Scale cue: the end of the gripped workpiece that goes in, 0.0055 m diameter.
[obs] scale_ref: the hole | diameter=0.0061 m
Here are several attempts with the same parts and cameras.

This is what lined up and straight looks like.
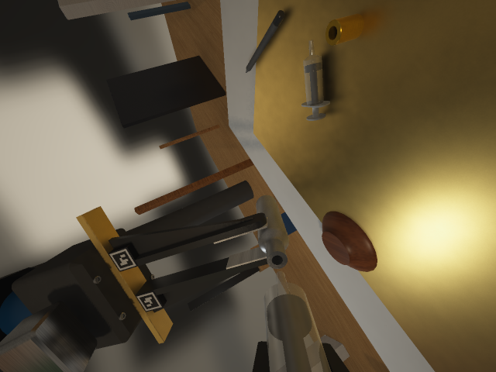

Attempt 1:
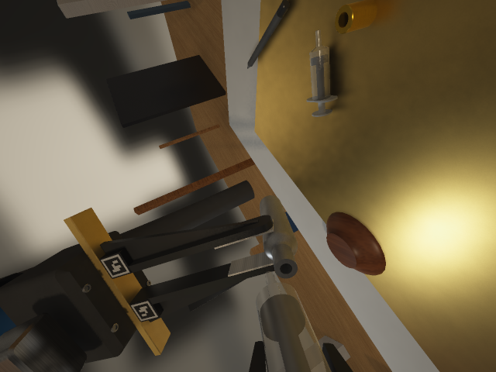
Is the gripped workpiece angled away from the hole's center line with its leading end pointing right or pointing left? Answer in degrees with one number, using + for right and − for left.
-7
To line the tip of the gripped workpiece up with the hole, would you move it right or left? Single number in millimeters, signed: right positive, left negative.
8.8
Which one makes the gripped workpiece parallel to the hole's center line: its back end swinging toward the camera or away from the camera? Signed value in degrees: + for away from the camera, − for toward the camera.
-2
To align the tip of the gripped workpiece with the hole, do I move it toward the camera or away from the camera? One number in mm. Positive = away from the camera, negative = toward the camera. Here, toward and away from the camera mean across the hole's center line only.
-1.7
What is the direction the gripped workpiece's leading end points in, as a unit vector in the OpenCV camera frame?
[-0.10, -0.26, 0.96]

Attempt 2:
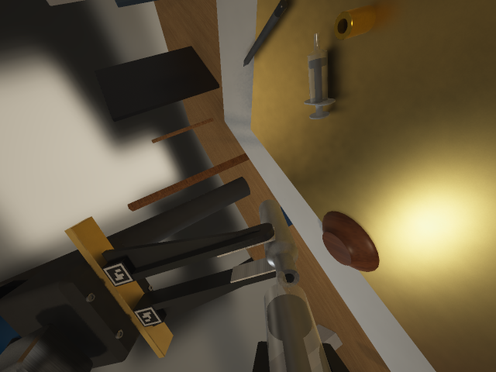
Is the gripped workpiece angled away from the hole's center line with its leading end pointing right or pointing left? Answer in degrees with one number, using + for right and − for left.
1
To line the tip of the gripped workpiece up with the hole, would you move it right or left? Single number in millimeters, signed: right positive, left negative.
3.7
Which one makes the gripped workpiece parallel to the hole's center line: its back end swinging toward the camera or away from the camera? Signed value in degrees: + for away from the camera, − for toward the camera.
2
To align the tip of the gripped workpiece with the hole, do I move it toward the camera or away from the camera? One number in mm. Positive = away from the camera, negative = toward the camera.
5.0
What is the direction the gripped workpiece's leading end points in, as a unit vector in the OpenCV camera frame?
[0.02, -0.26, 0.97]

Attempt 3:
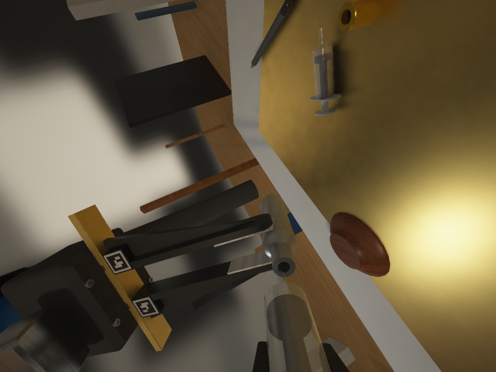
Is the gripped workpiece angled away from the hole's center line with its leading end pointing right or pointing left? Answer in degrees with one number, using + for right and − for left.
-2
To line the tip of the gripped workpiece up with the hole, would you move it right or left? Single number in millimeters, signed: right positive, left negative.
2.5
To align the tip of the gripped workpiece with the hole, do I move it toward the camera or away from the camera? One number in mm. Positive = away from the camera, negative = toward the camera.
-4.0
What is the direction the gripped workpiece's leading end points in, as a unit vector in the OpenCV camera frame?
[0.02, -0.26, 0.97]

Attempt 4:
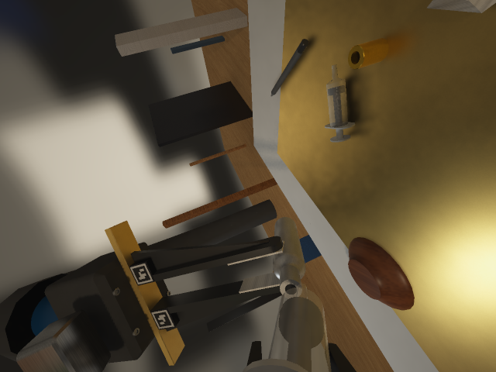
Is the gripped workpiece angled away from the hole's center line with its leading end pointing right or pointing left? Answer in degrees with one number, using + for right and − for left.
7
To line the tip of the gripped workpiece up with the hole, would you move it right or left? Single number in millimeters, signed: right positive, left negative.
-5.8
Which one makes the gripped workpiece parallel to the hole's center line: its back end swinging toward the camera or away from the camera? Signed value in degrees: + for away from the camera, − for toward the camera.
7
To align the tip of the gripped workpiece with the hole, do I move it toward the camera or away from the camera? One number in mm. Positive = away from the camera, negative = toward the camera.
3.1
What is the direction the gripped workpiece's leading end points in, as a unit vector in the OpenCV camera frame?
[0.28, -0.06, 0.96]

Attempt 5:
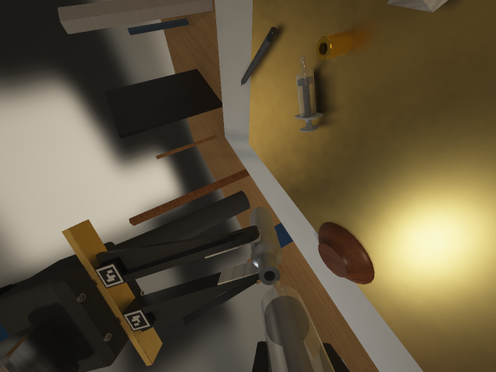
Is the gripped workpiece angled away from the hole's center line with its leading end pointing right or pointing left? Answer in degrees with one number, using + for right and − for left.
-3
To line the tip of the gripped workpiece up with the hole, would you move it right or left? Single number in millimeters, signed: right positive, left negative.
-2.4
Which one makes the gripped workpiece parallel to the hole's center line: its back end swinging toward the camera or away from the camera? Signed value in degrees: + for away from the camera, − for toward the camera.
6
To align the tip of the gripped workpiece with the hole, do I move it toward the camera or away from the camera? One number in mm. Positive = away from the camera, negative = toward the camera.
-0.6
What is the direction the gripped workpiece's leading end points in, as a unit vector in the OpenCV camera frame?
[-0.03, -0.09, 1.00]

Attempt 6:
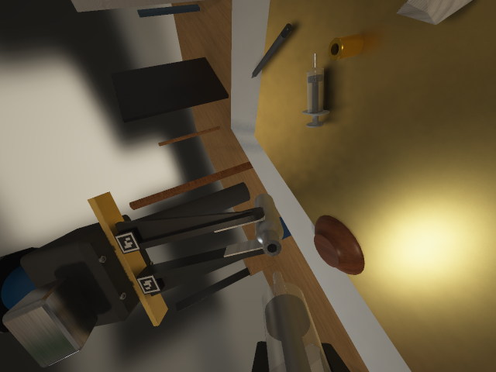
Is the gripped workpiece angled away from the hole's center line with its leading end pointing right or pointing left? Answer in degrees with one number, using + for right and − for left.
-2
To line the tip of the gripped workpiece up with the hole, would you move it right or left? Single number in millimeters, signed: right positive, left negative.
0.0
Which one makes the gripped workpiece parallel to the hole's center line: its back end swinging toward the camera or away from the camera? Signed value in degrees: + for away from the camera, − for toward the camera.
-2
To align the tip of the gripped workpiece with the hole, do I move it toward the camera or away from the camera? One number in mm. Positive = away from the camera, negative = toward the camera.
0.0
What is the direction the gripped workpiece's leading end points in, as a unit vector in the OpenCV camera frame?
[-0.01, -0.26, 0.97]

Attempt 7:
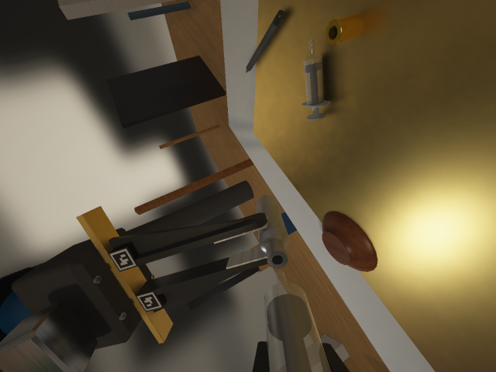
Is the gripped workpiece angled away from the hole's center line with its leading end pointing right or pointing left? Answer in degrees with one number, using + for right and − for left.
0
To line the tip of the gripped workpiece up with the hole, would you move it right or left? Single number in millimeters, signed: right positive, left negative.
0.2
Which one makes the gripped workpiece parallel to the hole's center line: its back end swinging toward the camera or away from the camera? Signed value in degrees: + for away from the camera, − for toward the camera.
0
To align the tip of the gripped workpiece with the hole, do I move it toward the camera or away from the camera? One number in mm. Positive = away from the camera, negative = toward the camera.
-0.1
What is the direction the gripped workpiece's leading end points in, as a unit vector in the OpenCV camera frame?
[0.02, -0.26, 0.97]
